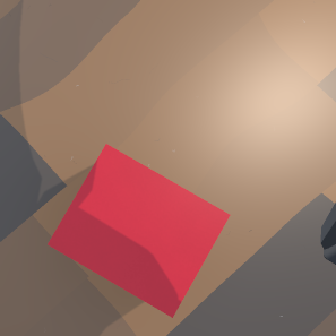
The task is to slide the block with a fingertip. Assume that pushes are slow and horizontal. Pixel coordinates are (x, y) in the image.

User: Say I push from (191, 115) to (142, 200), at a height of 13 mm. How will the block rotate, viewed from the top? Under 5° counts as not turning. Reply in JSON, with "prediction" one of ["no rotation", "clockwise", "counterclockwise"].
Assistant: {"prediction": "no rotation"}

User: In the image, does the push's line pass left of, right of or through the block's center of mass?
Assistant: Through it

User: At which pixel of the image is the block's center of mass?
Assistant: (130, 229)

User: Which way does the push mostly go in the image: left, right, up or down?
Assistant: down
